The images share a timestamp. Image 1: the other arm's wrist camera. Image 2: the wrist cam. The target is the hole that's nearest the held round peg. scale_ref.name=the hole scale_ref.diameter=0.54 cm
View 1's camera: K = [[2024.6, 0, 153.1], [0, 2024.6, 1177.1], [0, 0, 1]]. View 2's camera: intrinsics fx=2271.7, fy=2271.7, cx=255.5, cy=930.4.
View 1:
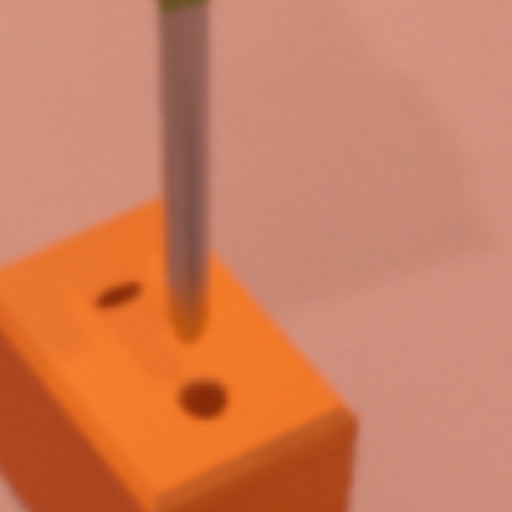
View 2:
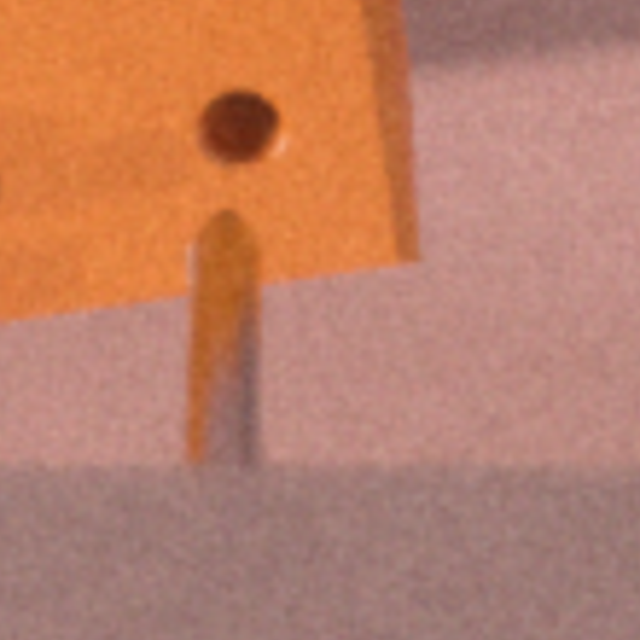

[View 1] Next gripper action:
Shift the held round peg 2 mm right. Then guide it straight in.
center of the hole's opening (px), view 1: [204, 398]
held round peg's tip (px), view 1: [188, 334]
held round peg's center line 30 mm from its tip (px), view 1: [184, 80]
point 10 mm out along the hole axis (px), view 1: [206, 325]
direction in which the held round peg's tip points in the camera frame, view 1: [0.03, 0.40, 0.92]
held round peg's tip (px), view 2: [226, 229]
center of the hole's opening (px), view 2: [241, 131]
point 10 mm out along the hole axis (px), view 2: [239, 220]
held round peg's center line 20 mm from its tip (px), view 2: [223, 439]
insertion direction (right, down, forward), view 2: [0.01, -0.78, 0.62]
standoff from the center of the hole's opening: 9 mm
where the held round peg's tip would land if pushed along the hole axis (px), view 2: [228, 152]
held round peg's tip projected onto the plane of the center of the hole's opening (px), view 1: [187, 396]
